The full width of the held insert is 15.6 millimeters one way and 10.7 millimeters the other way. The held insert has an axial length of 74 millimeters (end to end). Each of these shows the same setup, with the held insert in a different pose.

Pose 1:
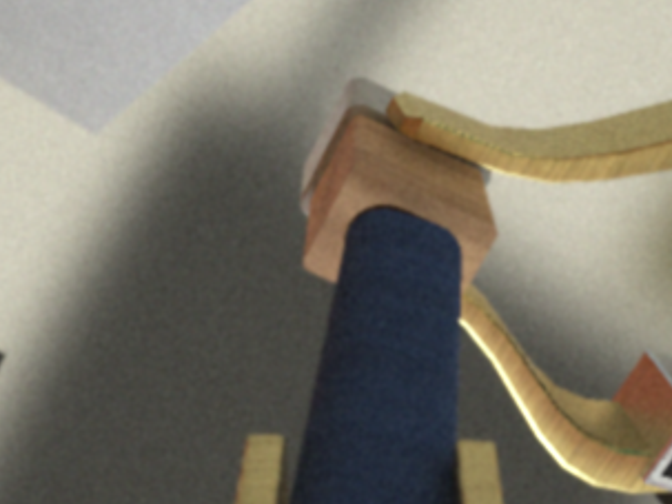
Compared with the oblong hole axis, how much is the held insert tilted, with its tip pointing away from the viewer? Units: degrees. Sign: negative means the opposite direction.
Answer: -5
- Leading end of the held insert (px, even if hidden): (403, 247)
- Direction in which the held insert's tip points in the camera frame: [0.13, -0.49, 0.86]

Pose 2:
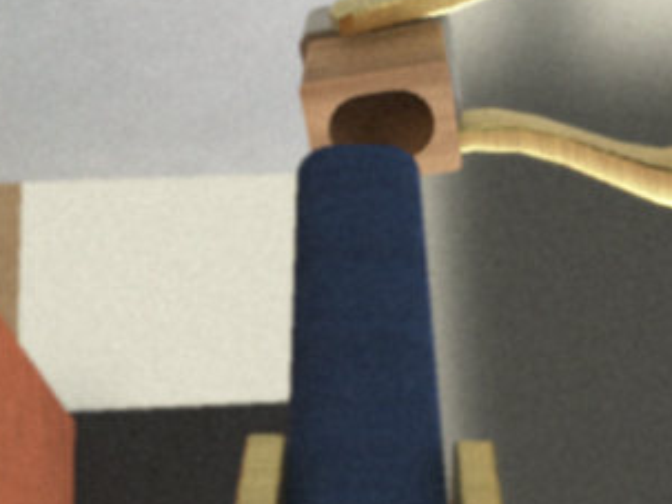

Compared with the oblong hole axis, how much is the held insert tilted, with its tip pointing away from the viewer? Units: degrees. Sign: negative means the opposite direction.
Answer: -18
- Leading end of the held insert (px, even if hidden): (358, 173)
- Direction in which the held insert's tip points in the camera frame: [0.02, -0.69, 0.72]

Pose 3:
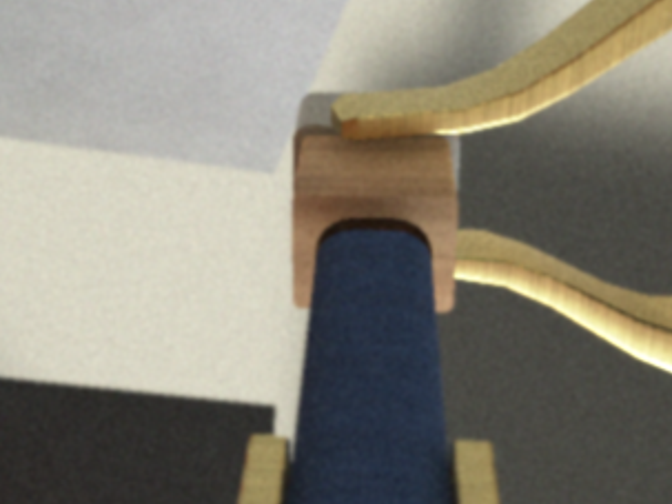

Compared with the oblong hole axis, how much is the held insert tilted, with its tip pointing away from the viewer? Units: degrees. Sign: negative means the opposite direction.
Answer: 0
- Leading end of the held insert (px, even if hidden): (373, 264)
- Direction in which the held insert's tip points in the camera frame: [0.06, -0.44, 0.90]

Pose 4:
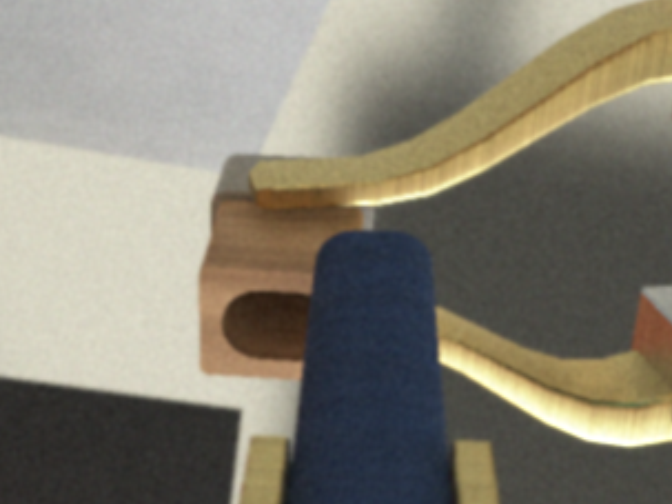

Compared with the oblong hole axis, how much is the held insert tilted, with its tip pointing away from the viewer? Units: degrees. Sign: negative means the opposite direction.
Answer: 0
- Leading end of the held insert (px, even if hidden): (373, 264)
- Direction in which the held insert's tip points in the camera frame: [0.06, -0.44, 0.90]

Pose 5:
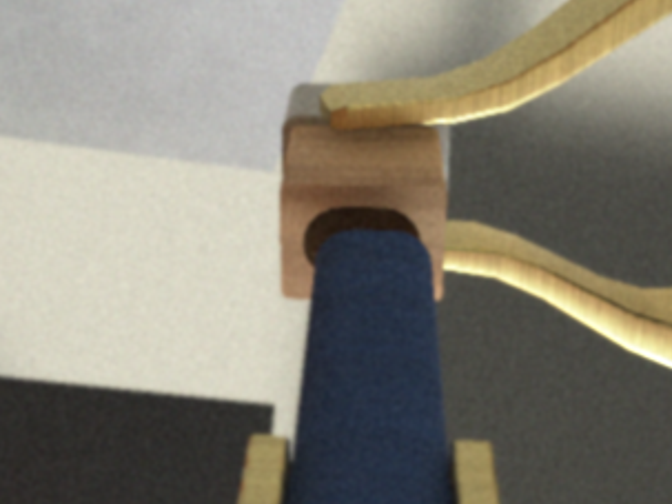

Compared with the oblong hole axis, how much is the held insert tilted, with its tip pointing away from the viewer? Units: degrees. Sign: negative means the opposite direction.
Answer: 0
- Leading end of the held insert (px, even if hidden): (373, 264)
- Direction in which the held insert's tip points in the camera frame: [0.06, -0.44, 0.90]

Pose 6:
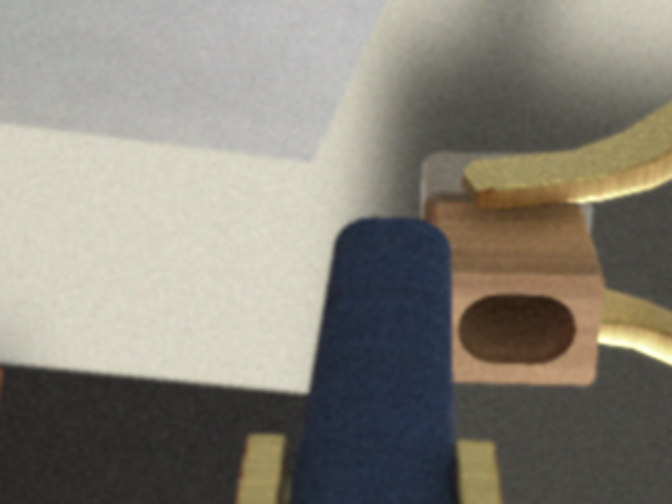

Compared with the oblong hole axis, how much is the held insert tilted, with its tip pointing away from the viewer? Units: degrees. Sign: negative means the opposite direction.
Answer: -1
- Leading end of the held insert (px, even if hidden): (392, 250)
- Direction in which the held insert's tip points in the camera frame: [0.11, -0.48, 0.87]

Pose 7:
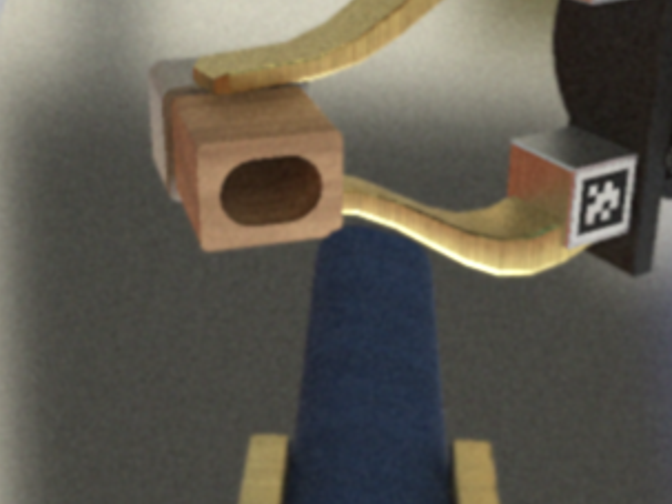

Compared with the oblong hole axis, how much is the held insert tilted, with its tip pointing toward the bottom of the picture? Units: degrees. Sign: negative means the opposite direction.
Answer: 0
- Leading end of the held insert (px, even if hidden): (373, 264)
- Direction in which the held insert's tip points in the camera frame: [0.06, -0.44, 0.90]

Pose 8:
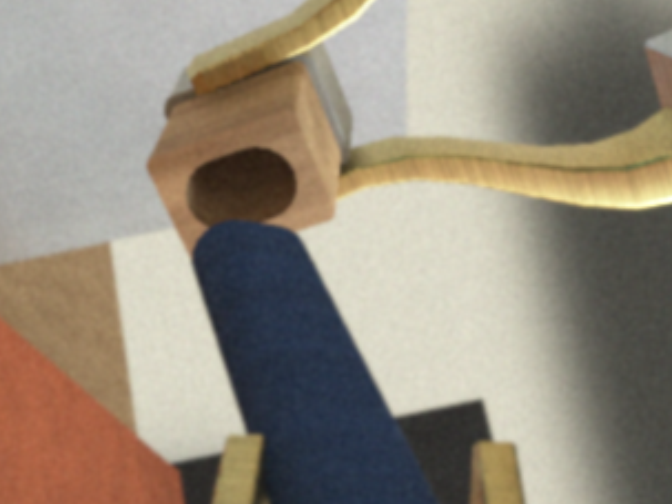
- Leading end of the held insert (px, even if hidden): (248, 256)
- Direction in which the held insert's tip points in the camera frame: [-0.24, -0.46, 0.85]
